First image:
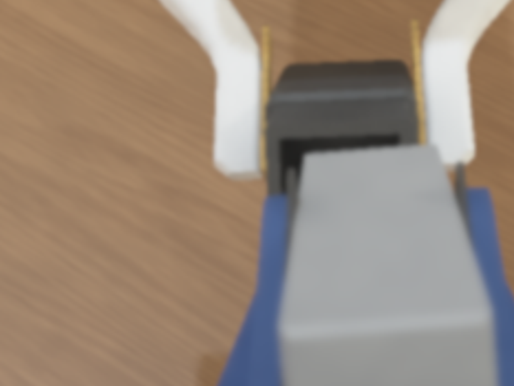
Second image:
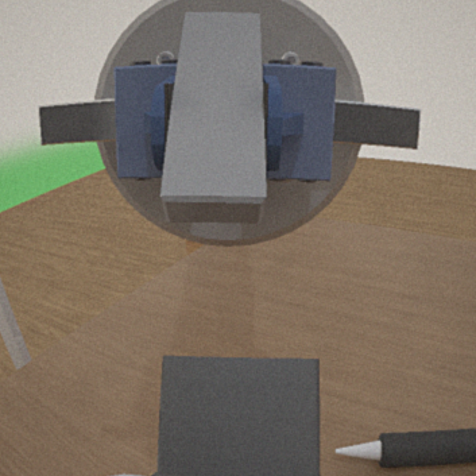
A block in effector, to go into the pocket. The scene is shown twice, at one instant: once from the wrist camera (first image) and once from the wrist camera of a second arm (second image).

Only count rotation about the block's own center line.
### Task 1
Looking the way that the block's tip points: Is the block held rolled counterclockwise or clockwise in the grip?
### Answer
Counterclockwise
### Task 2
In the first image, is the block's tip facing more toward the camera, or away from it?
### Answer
Away
